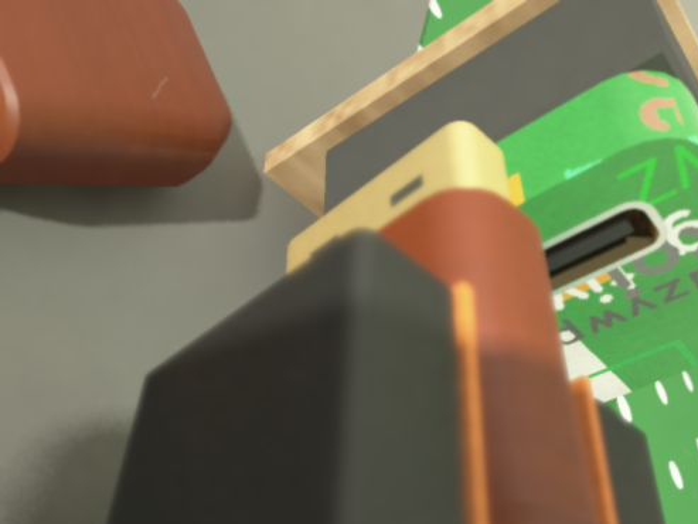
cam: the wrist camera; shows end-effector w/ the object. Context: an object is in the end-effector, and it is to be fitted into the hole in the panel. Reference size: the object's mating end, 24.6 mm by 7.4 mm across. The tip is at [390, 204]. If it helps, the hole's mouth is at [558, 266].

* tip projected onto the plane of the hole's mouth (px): [388, 164]
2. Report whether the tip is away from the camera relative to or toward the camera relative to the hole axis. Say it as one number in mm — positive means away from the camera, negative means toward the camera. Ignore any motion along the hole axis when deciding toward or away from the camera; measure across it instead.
-19.9
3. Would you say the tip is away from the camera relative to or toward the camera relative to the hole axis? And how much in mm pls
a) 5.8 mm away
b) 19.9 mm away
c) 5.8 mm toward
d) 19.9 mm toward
d
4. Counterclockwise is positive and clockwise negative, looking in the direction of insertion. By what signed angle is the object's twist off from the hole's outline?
+6°
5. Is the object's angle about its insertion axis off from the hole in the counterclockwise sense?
Yes.
